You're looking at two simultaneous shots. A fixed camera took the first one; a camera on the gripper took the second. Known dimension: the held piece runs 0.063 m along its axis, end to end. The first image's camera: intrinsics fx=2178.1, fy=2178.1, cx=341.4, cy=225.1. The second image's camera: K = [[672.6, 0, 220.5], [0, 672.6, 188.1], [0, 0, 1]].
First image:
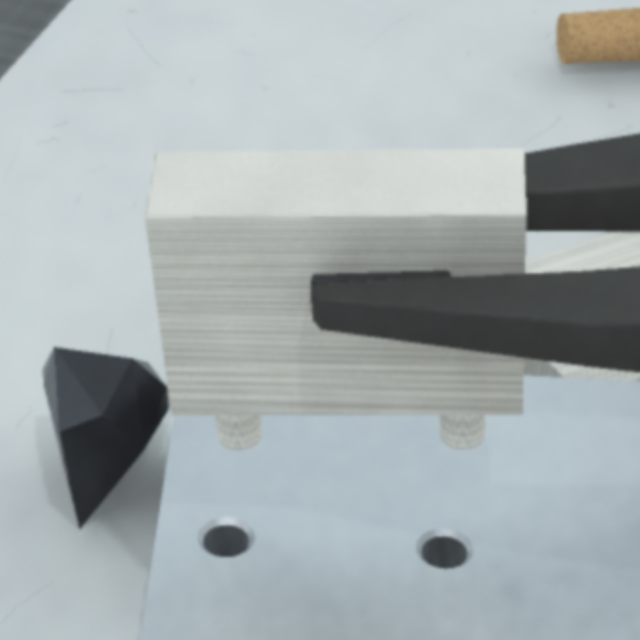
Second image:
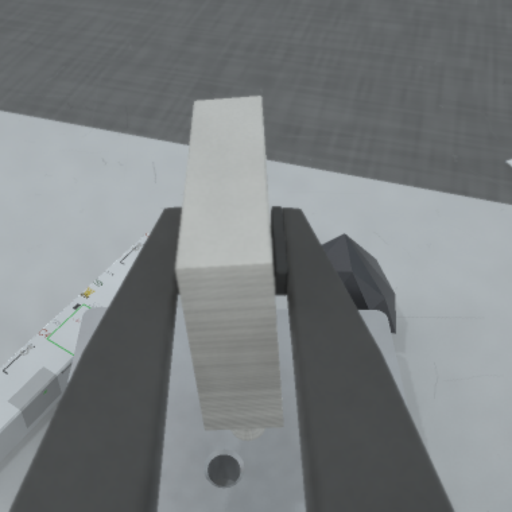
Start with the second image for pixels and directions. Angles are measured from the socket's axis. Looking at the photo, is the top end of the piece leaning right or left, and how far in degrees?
Left, 5°
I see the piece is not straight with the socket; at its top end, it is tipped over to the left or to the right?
It is tipped to the left.
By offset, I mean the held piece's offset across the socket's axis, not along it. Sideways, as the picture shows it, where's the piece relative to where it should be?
Too far right
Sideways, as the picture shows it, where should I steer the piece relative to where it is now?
Further left
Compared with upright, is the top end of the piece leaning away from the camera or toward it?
away
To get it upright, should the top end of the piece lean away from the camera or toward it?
toward
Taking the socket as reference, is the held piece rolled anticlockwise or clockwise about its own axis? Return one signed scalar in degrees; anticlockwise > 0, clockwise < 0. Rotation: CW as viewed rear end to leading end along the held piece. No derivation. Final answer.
0
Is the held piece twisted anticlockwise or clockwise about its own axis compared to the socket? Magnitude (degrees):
0 degrees
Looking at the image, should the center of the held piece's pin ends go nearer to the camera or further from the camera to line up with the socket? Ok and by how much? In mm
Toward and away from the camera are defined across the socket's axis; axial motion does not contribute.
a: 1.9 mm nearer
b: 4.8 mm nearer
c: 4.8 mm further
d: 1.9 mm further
d
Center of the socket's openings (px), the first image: x=335, y=542
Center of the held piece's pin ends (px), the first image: x=351, y=435
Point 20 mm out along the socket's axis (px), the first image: x=339, y=465
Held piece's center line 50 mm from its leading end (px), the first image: x=339, y=237
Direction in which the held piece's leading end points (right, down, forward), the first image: [0.04, 0.75, 0.66]
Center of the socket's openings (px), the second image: x=224, y=399
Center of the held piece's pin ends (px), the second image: x=247, y=359
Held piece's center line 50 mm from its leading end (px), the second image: x=231, y=212
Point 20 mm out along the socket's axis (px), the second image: x=224, y=358
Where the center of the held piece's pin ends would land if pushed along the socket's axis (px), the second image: x=245, y=405
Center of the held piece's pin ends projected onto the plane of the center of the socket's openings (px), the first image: x=346, y=521
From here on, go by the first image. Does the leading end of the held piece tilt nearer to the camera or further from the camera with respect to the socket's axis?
Further
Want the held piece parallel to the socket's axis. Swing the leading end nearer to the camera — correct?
Yes
